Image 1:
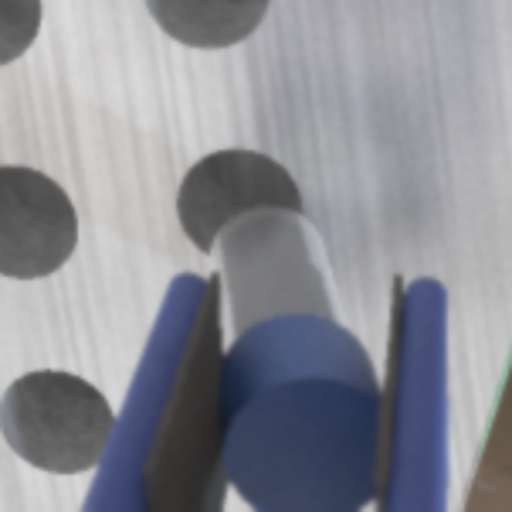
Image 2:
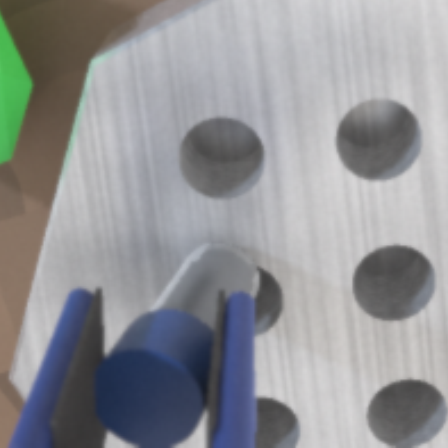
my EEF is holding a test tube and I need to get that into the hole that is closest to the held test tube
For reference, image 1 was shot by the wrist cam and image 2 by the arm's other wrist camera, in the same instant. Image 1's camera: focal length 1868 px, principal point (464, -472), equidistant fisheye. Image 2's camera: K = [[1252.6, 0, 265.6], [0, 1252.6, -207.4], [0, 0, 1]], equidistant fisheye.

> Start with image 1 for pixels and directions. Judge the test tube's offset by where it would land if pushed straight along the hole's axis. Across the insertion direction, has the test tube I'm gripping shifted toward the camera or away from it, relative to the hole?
It has shifted away from the camera.
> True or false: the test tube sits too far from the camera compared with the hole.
True
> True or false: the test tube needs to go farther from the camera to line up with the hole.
False
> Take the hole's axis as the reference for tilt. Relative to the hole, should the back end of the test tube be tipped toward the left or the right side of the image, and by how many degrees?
Toward the left side, 10 degrees
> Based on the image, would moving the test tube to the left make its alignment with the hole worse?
No
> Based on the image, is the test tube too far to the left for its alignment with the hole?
No
